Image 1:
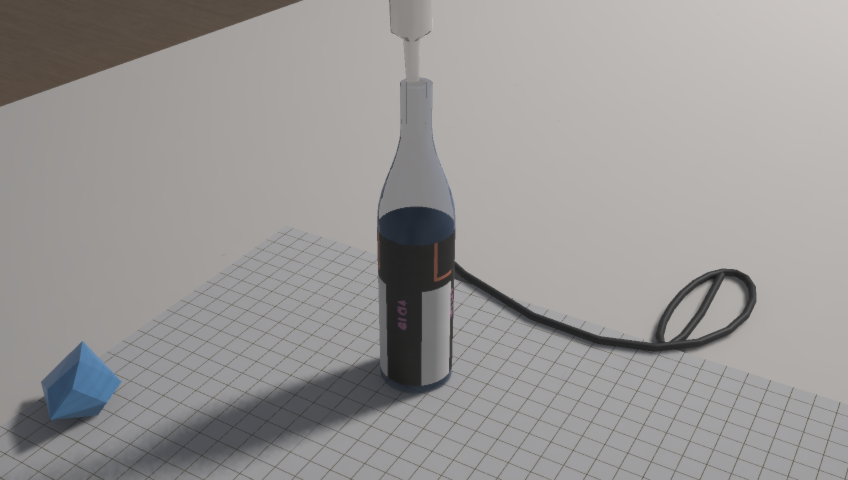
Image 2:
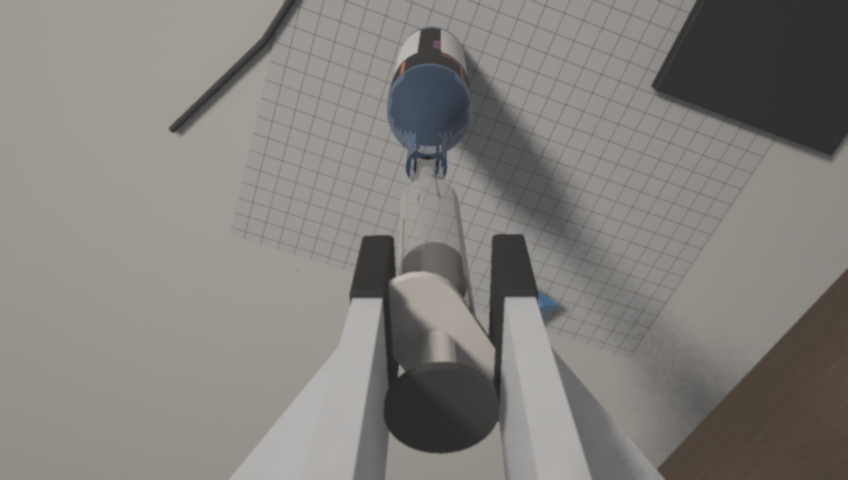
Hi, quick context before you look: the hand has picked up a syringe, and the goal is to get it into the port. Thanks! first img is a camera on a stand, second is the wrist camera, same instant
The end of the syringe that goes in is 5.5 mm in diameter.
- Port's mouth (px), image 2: (426, 168)
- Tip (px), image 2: (427, 174)
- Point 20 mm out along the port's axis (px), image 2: (424, 201)
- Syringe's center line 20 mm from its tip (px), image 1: (411, 22)
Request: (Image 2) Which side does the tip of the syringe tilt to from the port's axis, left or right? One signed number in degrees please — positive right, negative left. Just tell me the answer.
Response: -2.4
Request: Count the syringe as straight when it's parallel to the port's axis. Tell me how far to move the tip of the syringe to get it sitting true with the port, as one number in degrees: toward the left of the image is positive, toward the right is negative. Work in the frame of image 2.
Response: -2.4°
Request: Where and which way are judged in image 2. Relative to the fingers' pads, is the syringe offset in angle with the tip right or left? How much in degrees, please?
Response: Left, 2.4 deg
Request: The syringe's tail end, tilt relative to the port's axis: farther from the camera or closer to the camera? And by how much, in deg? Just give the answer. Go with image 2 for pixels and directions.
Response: Farther, 0.8 deg
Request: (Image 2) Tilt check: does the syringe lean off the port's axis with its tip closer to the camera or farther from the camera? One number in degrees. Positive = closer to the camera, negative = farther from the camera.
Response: 0.8
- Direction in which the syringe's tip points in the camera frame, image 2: [-0.02, -0.50, 0.87]
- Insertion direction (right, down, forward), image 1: [-0.01, 0.86, 0.51]
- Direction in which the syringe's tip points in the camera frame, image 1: [0.02, 0.84, 0.54]
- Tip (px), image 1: (412, 80)
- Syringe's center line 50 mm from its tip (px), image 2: (433, 282)
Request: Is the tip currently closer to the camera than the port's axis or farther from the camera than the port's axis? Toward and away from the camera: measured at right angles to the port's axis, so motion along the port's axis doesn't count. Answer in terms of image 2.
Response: Farther
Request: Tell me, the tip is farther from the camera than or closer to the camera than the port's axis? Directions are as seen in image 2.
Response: Farther
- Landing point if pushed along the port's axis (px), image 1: (412, 83)
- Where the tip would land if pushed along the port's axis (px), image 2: (427, 172)
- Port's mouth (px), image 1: (416, 83)
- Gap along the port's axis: 1.1 mm
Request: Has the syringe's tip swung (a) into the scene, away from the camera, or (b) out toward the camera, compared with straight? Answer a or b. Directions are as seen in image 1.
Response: a
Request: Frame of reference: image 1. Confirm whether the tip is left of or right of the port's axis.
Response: Left
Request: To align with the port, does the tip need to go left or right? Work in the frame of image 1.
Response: Right
